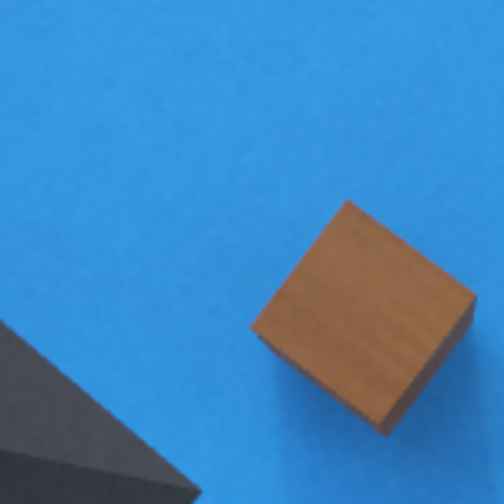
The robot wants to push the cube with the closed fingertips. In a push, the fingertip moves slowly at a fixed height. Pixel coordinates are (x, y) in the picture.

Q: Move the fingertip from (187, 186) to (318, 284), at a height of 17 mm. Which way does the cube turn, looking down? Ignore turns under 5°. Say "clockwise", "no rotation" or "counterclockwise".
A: no rotation
